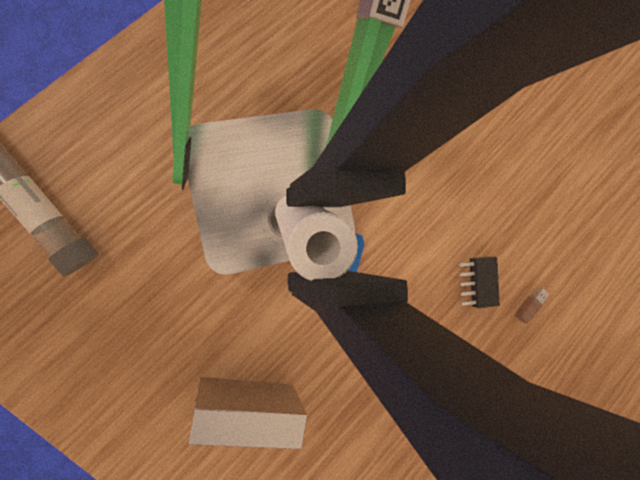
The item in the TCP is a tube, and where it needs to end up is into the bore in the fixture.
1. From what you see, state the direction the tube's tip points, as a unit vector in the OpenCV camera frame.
[-0.15, -0.17, 0.98]

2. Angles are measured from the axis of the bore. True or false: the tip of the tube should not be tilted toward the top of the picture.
True

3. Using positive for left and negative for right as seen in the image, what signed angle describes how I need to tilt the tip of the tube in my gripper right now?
6°

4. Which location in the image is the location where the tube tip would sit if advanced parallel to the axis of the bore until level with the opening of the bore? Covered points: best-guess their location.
(287, 214)

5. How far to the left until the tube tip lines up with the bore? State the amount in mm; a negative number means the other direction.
0.3

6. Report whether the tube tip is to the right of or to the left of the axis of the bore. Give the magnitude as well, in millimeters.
0.3 mm right

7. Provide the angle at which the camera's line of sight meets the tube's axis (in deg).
7

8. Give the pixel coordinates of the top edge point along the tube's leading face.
(293, 194)

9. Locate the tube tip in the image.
(293, 212)

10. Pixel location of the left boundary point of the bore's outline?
(270, 218)

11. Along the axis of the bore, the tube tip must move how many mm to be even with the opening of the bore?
Can't tell exactly from nearly end-on: roughly 0 to 24 mm. A look from the side would settle it.

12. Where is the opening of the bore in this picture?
(287, 218)

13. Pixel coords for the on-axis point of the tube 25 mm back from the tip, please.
(297, 217)

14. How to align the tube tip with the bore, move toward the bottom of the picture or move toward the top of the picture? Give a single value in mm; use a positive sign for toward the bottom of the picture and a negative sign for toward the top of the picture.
2.6

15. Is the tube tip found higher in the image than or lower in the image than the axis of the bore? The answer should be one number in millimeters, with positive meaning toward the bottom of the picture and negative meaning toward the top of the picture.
-2.6

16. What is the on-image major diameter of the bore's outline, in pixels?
33

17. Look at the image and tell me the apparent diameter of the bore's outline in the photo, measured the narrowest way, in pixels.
33

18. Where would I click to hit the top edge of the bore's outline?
(287, 202)
